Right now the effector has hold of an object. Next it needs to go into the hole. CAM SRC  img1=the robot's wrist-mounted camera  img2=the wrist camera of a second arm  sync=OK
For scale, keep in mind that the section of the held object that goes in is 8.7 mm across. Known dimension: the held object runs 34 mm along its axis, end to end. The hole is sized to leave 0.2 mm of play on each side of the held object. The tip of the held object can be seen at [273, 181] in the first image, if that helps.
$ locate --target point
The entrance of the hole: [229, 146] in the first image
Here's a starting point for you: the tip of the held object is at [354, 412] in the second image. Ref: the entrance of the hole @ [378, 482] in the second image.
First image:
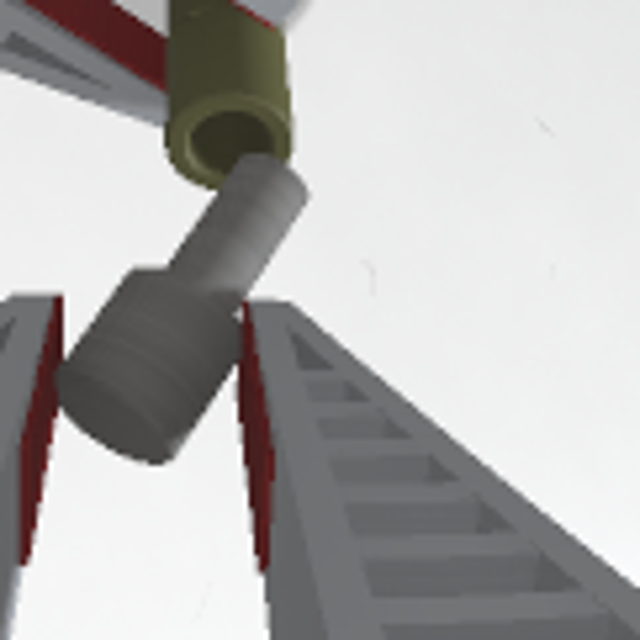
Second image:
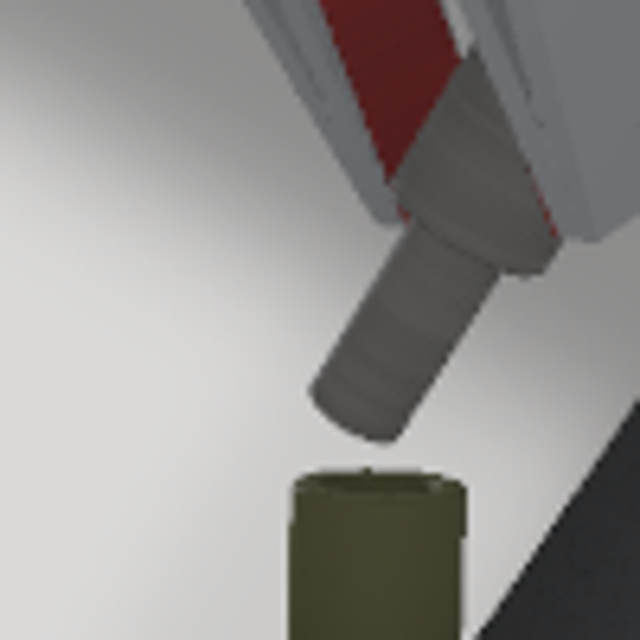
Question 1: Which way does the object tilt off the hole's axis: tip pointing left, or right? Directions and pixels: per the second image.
left

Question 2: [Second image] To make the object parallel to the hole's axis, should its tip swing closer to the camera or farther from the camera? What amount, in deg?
18° closer

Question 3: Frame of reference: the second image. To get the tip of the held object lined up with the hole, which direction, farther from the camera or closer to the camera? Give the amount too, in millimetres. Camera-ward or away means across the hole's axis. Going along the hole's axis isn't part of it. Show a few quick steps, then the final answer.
The second image: tip at [354, 412], hole at [378, 482]
The first image: tip at [273, 181], hole at [229, 146]
Let g be the gap along the axis, d the offset away from the second image's camera, and s the offset to the right in the second image
s ≈ -2.2 mm
In the second image it looks 5.9 mm out along the axis: 0.98 g + 0.18 d = 5.9
In the first image it looks 4.5 mm across the axis (right is positive): 0.77 d - 0.64 s = 4.5
Solving: g = 5.3 mm, d = 4.0 mm
=> 4.0 mm closer

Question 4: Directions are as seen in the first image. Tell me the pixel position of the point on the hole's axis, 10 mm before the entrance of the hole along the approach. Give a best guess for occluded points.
[232, 206]

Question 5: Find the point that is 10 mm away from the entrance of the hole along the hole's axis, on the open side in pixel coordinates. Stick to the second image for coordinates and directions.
[382, 361]

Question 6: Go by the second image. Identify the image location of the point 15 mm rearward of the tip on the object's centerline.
[443, 265]

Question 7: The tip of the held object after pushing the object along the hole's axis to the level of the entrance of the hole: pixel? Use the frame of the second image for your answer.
[352, 473]

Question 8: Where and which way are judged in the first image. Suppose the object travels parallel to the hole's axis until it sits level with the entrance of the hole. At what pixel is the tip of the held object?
[270, 150]

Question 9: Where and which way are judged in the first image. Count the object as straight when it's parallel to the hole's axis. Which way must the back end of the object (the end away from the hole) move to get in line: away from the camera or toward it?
Toward it

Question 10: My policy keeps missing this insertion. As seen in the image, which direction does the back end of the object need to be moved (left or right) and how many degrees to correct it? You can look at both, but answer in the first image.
Right, 31 degrees

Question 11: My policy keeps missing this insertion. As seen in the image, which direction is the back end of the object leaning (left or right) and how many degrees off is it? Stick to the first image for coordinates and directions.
Left, 31 degrees
